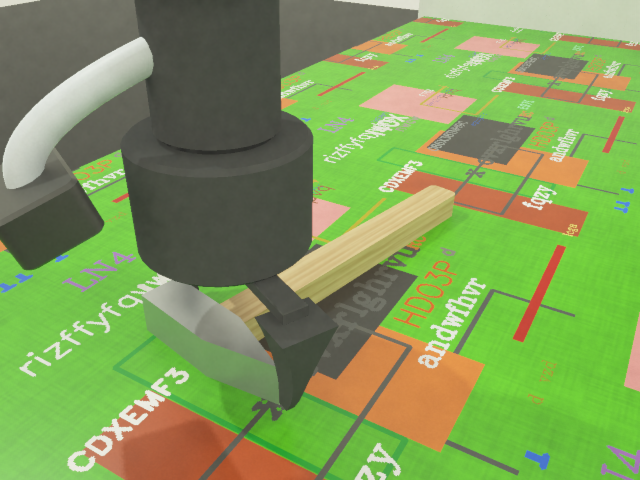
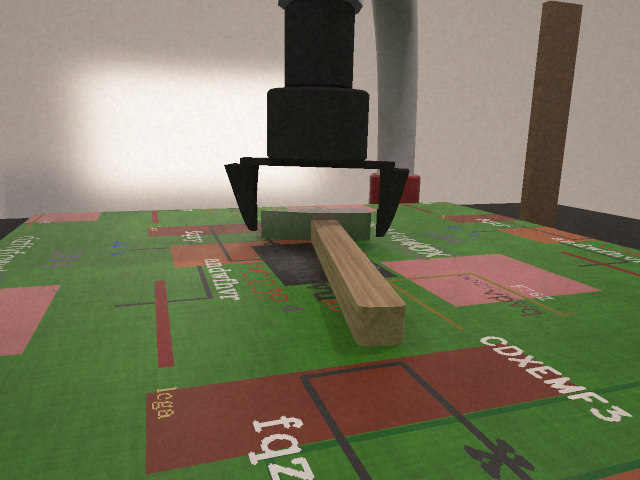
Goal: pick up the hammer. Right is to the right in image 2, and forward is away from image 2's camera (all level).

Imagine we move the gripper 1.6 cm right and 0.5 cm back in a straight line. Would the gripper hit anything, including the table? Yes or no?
Yes
